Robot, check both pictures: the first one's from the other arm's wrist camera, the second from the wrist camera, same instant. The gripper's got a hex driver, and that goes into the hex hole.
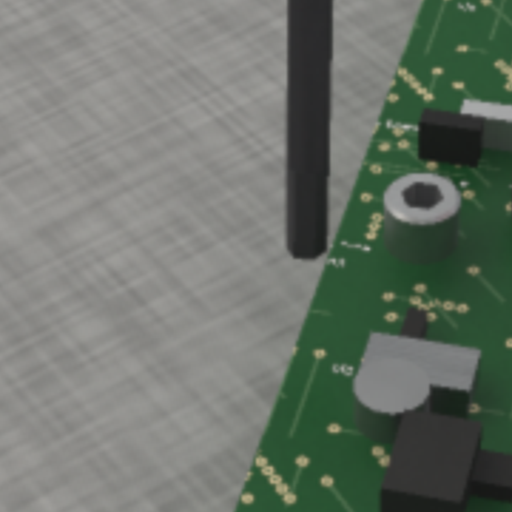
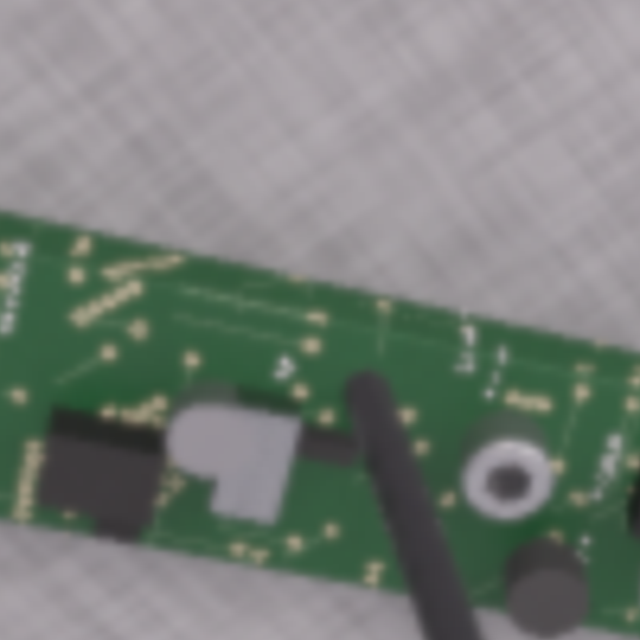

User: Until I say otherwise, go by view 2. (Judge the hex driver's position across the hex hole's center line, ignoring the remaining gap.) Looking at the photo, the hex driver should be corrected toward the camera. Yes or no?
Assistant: No
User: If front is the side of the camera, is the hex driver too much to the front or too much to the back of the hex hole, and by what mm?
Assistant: Too much to the front, 13 mm.
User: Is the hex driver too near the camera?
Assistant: Yes
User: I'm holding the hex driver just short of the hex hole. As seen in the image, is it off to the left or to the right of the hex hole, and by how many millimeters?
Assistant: To the left, 12 mm
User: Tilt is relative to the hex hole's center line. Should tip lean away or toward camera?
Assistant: away
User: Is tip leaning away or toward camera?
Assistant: toward
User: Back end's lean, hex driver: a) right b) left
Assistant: a
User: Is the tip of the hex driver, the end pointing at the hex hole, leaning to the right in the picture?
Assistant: No
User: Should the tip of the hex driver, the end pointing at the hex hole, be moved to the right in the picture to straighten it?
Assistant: Yes
